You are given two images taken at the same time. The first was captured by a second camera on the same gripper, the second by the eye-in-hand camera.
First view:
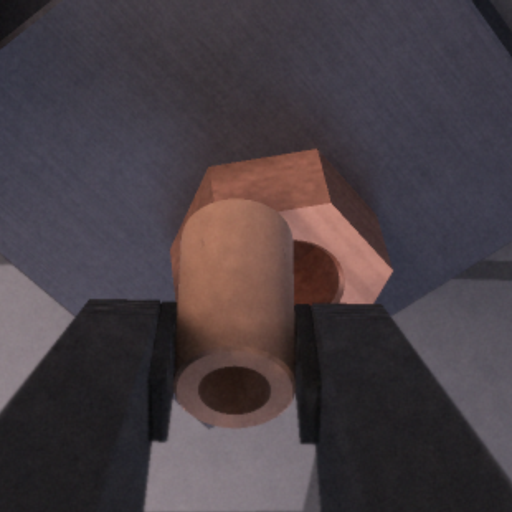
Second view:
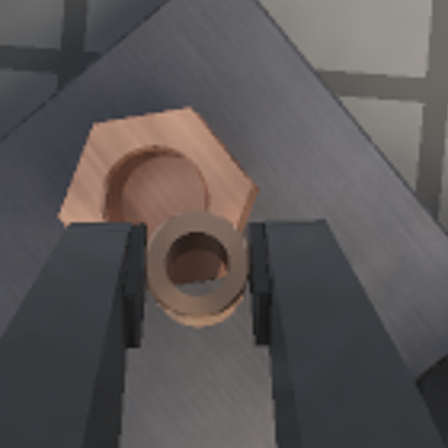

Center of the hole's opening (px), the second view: (154, 200)
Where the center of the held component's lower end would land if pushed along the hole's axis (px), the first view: (233, 222)
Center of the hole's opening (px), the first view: (284, 288)
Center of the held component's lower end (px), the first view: (237, 241)
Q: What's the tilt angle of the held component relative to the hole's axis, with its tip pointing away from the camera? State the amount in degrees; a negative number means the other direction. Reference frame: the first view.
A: -4
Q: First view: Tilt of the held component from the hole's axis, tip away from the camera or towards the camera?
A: Towards
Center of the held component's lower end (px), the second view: (198, 278)
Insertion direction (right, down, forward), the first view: [-0.12, -0.69, 0.72]
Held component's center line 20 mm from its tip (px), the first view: (234, 385)
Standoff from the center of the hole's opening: 3.4 mm
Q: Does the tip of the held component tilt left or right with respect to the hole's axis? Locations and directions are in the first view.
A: Right
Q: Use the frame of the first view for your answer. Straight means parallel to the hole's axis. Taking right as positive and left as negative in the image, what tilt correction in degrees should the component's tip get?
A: -7°
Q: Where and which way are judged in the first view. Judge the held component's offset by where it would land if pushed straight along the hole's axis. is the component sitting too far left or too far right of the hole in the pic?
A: too far left
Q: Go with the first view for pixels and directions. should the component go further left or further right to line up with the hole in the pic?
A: further right
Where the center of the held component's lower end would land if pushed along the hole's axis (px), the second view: (202, 277)
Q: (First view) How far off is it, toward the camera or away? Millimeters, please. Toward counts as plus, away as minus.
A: +10.2 mm
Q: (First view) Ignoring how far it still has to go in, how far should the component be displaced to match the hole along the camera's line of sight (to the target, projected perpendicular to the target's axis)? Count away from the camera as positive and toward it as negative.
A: +10.2 mm
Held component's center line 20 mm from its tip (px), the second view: (197, 264)
